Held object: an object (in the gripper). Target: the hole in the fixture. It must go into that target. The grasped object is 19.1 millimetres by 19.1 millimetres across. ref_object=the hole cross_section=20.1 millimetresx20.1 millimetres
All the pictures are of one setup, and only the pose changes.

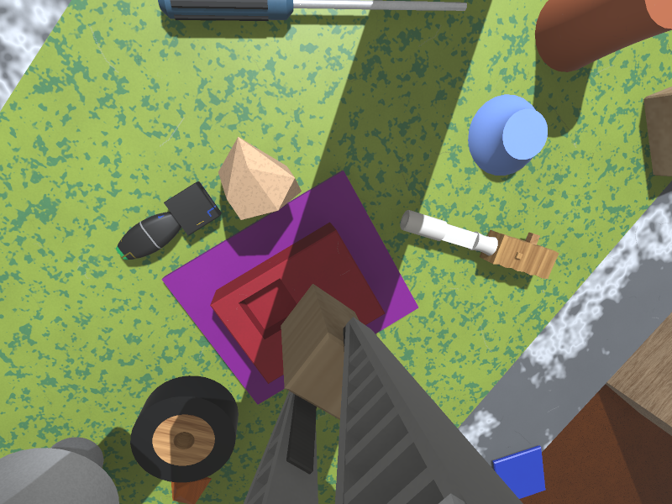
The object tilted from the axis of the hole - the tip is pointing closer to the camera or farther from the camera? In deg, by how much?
0°
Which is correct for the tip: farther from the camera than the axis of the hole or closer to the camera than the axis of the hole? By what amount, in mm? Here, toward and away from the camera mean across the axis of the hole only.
Closer, 4.5 mm
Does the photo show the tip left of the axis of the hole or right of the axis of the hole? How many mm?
Right, 17.2 mm
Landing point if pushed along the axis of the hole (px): (311, 293)

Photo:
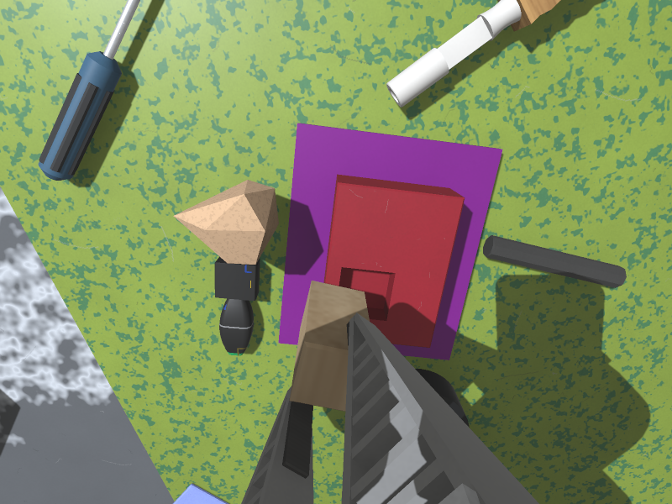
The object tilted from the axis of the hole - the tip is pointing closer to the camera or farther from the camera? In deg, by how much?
0°
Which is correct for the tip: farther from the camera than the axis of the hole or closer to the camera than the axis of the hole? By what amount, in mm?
Farther, 1.3 mm
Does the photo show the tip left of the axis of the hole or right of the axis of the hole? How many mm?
Left, 12.5 mm
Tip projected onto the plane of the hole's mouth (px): (331, 300)

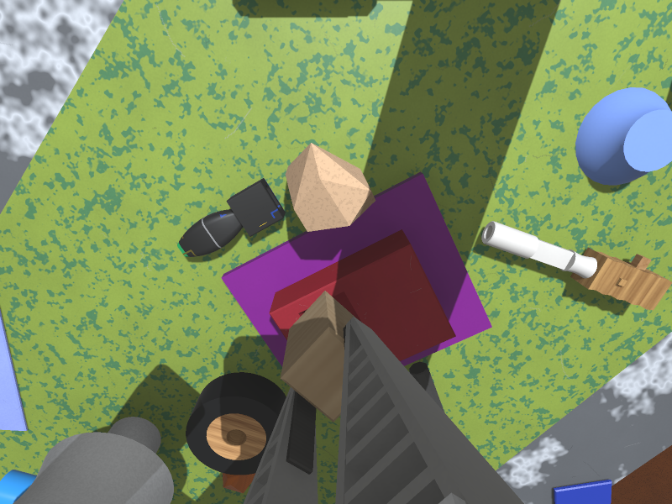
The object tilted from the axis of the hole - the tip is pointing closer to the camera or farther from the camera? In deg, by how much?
Farther, 11°
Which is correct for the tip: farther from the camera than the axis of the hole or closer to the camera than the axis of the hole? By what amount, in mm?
Closer, 4.5 mm
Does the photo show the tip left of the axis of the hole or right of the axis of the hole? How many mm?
Left, 2.5 mm
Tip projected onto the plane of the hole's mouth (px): (326, 312)
